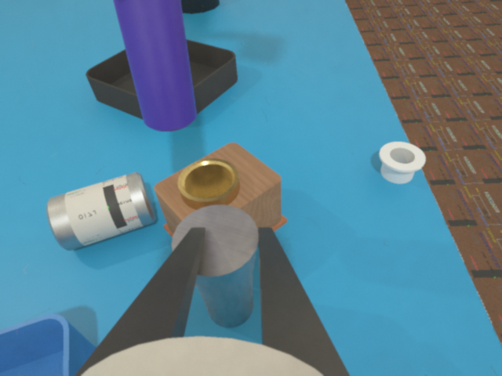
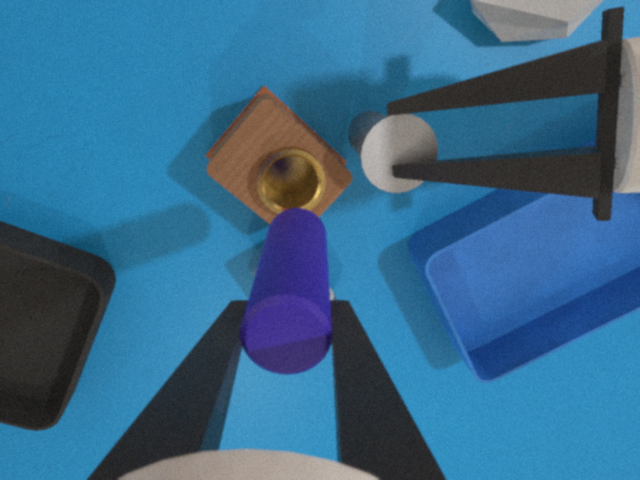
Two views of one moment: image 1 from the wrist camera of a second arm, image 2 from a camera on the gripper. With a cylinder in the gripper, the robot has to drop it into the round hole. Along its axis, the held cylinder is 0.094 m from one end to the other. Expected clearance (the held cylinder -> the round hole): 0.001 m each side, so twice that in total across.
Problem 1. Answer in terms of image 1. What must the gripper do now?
Tilt the cylinder's tail end 3.5° left and 6.1° closer to the camera, pivoting on its tip. Move the cylinder 13 mm right and 6 mm closer to the camera. Then push it straight in.
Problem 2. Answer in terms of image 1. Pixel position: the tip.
[171, 120]
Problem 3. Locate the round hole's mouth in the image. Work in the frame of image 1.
[208, 178]
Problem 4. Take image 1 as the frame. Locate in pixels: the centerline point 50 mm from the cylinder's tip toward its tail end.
[151, 21]
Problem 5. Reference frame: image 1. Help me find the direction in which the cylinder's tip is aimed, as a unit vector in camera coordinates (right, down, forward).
[0.03, 0.77, 0.64]
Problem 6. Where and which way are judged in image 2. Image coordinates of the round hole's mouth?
[291, 183]
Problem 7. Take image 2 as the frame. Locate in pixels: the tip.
[297, 234]
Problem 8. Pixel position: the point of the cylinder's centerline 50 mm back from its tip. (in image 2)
[292, 278]
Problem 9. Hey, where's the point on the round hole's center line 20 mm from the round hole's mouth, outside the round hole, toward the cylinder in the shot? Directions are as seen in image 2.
[294, 193]
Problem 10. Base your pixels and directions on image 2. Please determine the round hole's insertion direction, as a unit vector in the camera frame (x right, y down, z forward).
[-0.12, -0.37, 0.92]
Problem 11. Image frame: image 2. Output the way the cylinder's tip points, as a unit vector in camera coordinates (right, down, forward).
[0.00, -0.36, 0.93]
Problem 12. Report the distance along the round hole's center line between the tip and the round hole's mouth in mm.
43 mm
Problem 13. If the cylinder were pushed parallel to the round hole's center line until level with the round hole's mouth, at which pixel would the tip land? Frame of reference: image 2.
[290, 208]
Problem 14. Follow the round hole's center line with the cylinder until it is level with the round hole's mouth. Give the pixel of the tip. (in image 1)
[186, 176]
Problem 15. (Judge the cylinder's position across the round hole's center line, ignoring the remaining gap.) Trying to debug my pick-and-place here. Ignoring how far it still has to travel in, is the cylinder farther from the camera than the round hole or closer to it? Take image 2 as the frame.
Farther
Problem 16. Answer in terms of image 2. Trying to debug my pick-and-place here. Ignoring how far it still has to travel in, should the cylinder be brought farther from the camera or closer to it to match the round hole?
Closer
